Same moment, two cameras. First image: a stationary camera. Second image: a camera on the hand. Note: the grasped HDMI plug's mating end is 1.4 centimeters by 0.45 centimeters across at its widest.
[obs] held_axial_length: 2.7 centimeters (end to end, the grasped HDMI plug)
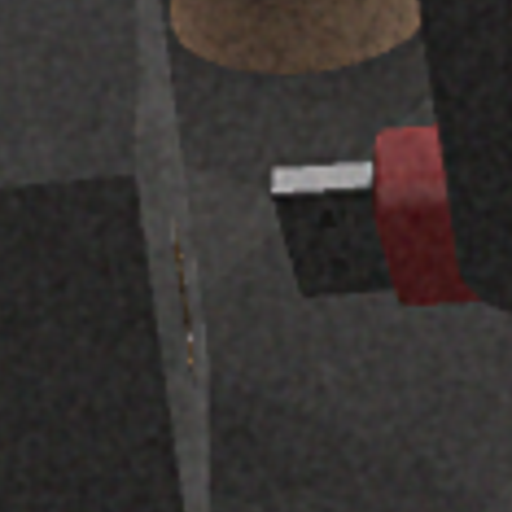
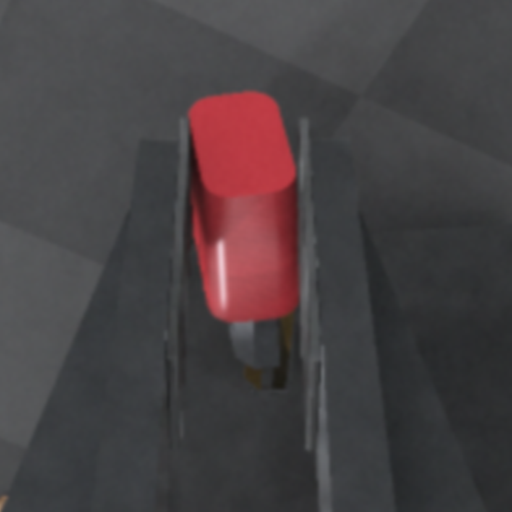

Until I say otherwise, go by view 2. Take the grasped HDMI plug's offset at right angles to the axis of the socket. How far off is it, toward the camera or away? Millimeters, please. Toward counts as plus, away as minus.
+6 mm

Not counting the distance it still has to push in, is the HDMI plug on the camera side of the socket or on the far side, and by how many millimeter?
On the camera side, 6 mm.

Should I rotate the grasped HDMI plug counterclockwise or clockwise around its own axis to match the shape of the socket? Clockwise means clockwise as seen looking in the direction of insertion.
clockwise

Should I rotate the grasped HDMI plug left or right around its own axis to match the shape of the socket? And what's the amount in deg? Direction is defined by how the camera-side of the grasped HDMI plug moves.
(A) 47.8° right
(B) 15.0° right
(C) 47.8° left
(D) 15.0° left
D

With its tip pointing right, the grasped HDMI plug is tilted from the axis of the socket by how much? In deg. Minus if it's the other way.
-7.7

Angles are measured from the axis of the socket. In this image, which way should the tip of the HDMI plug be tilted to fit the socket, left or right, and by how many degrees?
Right, 7.7 degrees

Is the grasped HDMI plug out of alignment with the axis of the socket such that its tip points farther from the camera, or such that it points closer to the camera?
farther

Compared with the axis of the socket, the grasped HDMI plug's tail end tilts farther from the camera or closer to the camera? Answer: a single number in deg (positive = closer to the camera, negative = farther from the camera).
6.3

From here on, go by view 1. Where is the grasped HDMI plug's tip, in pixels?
(287, 226)

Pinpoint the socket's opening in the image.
(183, 294)

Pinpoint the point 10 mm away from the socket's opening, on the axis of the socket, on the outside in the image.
(298, 283)

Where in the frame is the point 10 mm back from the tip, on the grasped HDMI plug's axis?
(400, 218)

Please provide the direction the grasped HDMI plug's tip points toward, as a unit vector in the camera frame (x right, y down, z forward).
[-1.00, 0.07, 0.04]

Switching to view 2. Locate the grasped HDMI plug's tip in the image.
(248, 322)

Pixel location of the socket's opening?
(269, 344)

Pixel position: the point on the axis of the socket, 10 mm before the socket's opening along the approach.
(254, 284)

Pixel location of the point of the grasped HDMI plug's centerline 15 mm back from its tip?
(244, 228)

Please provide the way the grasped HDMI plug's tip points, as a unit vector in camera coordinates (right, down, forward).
[0.05, 0.75, 0.66]

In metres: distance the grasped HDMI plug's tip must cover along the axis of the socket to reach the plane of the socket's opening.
0.010 m

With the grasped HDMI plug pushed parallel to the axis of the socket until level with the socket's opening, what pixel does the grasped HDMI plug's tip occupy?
(263, 381)

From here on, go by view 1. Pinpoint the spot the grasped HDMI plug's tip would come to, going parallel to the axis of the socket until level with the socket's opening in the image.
(175, 237)
